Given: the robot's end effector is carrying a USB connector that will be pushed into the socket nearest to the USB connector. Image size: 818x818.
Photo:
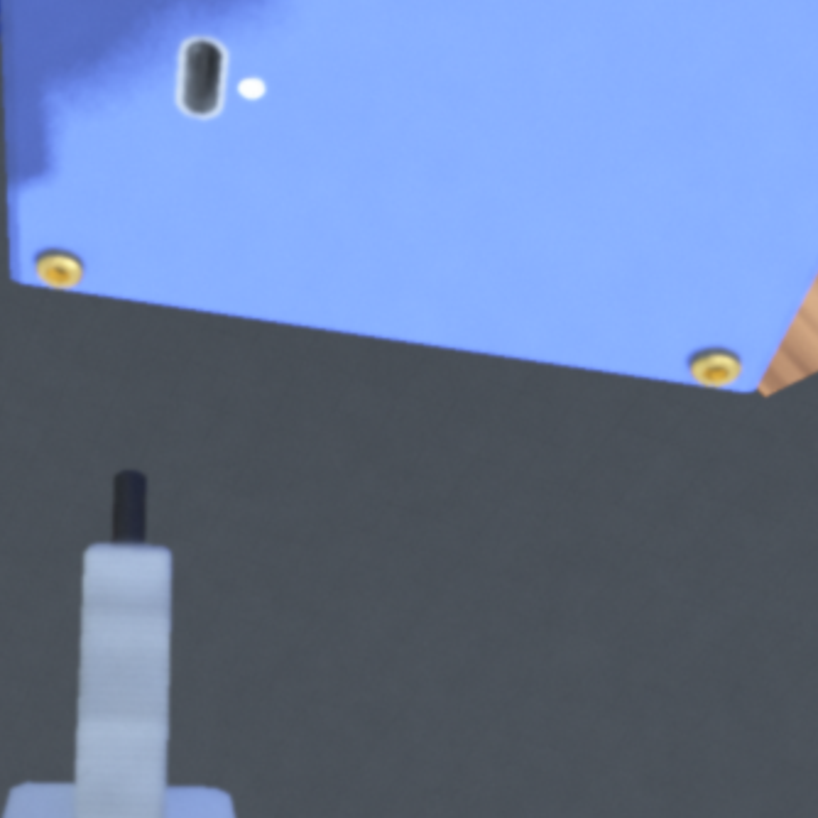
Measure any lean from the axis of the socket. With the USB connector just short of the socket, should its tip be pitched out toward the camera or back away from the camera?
Back away from the camera

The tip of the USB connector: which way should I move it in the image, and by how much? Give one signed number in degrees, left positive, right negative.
-8.5°

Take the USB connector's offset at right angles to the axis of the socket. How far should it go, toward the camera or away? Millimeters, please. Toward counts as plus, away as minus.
+5 mm

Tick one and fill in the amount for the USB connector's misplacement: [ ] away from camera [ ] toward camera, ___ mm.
Away from camera, 5 mm
